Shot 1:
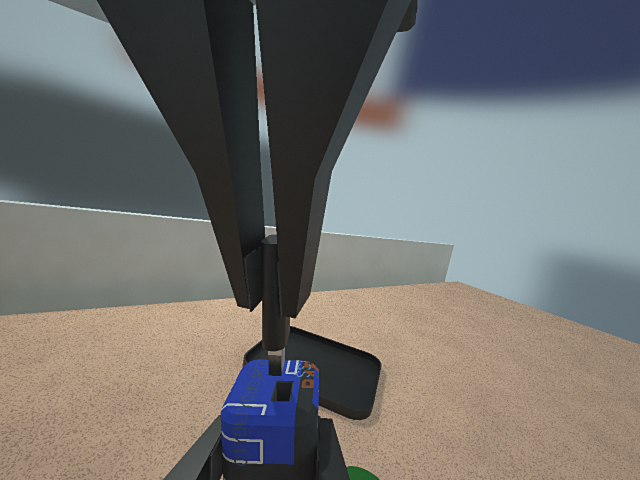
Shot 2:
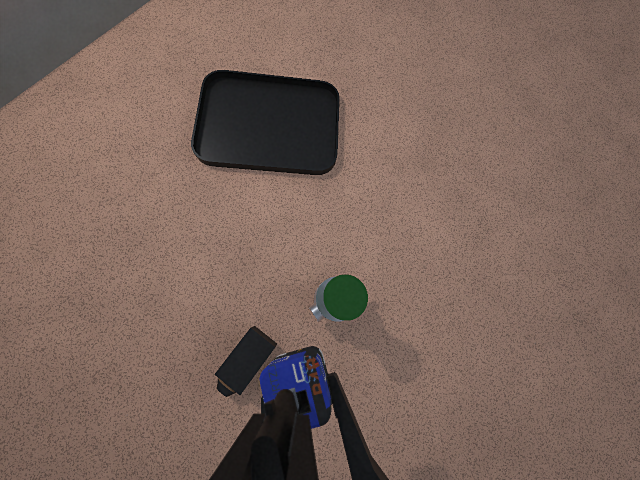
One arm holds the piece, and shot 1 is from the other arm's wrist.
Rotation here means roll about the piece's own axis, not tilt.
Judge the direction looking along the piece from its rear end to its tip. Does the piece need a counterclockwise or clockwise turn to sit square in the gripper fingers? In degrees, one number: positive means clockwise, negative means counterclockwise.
16
